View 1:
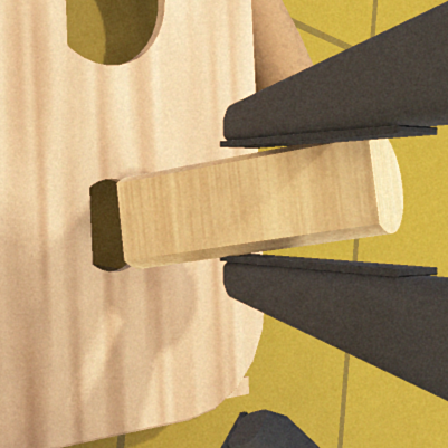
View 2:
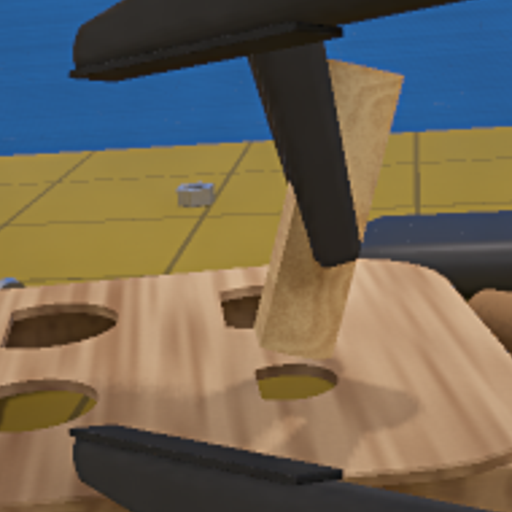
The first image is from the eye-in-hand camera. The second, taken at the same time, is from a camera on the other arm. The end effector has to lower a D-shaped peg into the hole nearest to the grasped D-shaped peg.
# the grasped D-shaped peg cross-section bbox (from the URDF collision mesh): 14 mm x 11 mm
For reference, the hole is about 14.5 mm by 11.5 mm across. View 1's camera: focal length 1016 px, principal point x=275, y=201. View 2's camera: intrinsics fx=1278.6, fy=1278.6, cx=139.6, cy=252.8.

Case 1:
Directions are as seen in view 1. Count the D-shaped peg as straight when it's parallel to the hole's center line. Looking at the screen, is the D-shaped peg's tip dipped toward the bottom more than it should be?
Yes
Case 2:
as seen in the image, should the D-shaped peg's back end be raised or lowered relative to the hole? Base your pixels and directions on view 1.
it should be lowered.
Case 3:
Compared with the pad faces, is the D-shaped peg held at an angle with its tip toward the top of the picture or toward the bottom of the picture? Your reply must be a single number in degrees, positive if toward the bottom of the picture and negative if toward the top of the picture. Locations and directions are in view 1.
8
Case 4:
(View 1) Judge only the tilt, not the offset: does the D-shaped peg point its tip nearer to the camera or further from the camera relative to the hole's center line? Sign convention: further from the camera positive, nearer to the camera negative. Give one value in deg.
-18
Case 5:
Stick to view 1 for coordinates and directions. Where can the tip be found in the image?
x=136, y=222
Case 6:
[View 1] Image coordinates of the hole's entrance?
x=113, y=225
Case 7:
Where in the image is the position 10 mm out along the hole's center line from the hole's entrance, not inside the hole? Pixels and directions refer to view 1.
x=154, y=222
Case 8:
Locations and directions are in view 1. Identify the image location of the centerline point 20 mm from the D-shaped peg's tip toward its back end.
x=253, y=203
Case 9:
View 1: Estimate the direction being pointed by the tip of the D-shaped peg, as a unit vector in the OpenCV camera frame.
[-0.89, 0.15, 0.43]
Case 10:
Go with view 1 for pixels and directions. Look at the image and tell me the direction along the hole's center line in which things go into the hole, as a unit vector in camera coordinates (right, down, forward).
[-0.72, 0.06, 0.70]
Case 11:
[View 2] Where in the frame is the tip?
x=284, y=343
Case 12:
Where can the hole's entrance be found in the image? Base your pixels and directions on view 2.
x=287, y=381
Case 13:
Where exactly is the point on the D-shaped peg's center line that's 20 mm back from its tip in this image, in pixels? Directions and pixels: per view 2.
x=318, y=206
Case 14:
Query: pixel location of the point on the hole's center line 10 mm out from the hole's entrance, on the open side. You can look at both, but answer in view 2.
x=282, y=314
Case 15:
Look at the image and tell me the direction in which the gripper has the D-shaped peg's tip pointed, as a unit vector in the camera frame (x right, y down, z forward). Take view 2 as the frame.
[-0.22, 0.96, 0.16]
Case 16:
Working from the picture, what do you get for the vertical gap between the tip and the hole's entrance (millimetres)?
5.7
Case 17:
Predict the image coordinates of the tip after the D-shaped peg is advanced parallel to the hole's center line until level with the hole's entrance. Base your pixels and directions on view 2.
x=286, y=381
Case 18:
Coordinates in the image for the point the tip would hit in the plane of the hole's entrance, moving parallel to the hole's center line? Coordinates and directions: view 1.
x=113, y=224
